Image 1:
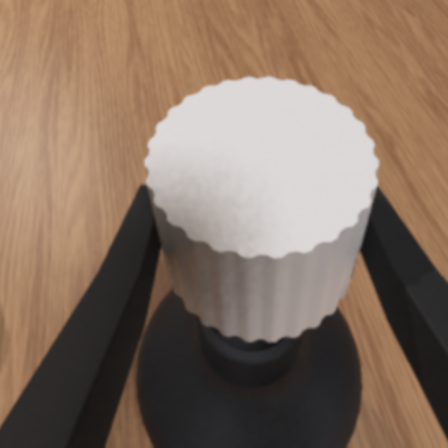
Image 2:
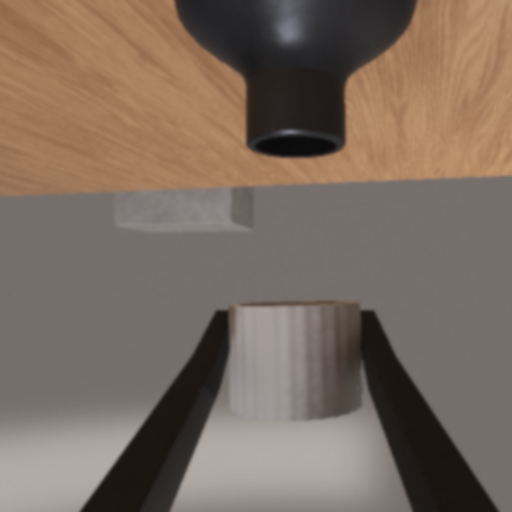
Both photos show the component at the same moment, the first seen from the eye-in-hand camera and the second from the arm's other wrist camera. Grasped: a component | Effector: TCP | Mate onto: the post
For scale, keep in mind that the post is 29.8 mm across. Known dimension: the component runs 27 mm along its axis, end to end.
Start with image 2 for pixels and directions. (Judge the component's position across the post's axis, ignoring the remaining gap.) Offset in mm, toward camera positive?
10 mm
